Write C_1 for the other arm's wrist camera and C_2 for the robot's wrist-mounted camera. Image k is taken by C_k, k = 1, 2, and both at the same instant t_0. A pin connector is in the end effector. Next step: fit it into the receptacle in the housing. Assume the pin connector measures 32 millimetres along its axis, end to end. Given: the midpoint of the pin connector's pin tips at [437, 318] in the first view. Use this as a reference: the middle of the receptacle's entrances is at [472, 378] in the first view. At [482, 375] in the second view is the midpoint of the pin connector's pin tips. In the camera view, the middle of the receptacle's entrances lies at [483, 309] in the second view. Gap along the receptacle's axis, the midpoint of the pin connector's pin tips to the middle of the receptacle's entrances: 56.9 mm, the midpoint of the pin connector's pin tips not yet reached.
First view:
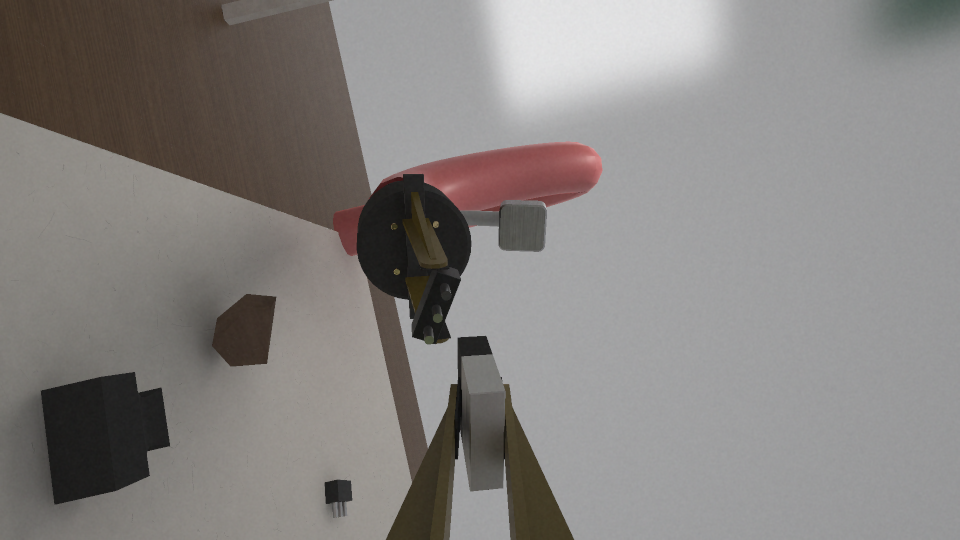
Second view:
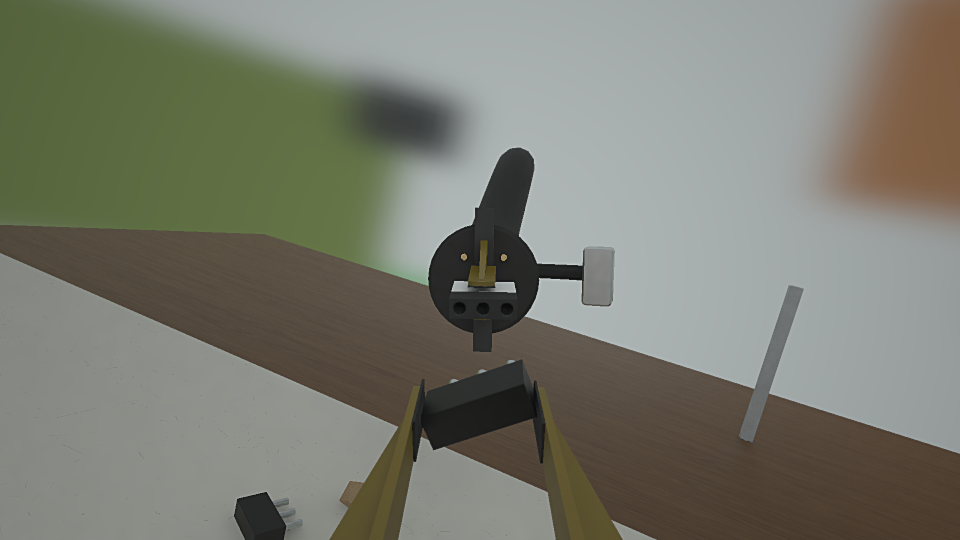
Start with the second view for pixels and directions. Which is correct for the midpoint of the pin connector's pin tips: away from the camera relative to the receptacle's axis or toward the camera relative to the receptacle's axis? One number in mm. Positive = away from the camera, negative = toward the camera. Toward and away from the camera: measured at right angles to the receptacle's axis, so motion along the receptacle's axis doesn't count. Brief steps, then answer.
The second view: leading end at [482, 375], receptacle at [483, 309]
The first view: leading end at [437, 318], receptacle at [472, 378]
Let g be the gap along the axis, d the offset away from the second view's camera, and s the offset to the right in the second view
s ≈ 0.9 mm
In the second view it looks 25.9 mm out along the axis: 0.29 g + 0.96 d - 0.01 s = 25.9
In the first view it looks 31.5 mm out along the axis: 0.52 g + 0.15 d + 0.84 s = 31.5
Solving: g = 56.2 mm, d = 10.0 mm
=> 10.0

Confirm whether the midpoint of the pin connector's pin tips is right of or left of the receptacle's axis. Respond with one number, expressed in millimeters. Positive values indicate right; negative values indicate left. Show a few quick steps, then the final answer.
Leading end at [482, 375], receptacle at [483, 309]
Gap along the axis ≈ 56.9 mm
Pushed straight in, it lands at [484, 327]
Its miss has a component of 1.7 px right
Scale that way ≈ 1.97 px/mm
Offset = 1.7 / 1.97 = 0.9 mm
=> 0.9

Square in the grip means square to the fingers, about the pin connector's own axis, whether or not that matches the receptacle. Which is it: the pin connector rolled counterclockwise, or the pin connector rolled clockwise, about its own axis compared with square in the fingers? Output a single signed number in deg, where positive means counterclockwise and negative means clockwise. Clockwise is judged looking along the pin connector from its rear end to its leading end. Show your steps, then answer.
Across its leading end, its midline runs from [449, 386] to [516, 363]
Square in the fingers, that would run from [446, 373] to [518, 376]
So it's rolled about 22° counterclockwise
=> 22

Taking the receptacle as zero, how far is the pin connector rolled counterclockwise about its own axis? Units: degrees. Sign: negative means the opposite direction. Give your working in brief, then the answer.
Across its leading end, its midline runs from [449, 386] to [516, 363]
Matched to the receptacle, that would run from [446, 373] to [518, 376]
So it's rolled about 22° counterclockwise
=> 22

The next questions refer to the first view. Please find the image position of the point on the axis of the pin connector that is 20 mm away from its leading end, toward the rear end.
[435, 304]

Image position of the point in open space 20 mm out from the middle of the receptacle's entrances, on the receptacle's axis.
[466, 353]

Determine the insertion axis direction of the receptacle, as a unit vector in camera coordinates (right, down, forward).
[0.14, 0.30, -0.94]

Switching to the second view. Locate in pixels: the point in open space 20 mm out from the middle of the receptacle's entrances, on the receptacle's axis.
[482, 321]

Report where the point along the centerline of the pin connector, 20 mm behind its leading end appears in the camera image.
[479, 399]

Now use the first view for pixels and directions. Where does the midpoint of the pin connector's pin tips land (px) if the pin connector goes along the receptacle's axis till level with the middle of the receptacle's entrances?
[446, 379]

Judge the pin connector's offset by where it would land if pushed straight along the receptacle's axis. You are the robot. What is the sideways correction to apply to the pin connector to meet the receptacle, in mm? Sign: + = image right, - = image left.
+9.4 mm

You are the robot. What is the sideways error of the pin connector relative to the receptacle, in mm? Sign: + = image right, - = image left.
-9.4 mm

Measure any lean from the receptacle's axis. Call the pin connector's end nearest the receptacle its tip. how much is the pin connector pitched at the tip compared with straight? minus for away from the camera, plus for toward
+2°

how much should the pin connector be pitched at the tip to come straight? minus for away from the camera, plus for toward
-2°
